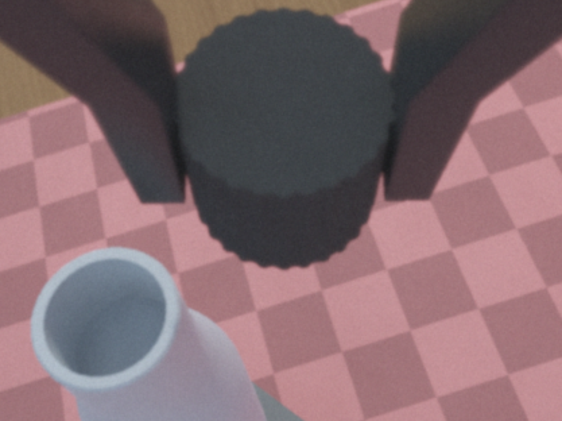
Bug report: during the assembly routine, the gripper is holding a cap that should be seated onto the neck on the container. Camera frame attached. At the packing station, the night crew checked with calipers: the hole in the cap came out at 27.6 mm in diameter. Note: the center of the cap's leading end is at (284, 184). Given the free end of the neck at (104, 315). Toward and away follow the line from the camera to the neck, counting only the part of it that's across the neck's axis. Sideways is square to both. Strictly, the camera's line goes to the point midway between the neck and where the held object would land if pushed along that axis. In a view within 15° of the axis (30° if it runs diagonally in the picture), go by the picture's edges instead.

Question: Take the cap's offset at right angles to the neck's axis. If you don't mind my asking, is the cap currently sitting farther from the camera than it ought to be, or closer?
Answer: farther

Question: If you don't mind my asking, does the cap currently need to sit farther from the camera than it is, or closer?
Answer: closer

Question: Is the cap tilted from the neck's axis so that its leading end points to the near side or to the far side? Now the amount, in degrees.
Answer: 5° to the far side

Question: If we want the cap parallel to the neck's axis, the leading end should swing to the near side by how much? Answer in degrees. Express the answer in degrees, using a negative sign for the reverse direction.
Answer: 5

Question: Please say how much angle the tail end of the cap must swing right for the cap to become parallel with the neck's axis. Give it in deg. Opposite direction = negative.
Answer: -3

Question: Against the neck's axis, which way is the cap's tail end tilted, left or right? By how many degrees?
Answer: 3° right

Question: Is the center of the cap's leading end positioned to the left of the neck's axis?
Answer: No

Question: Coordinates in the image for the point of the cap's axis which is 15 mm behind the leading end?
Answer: (283, 139)

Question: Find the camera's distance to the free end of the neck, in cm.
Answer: 14.5 cm

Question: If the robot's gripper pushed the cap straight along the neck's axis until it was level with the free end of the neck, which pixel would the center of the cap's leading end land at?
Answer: (290, 220)
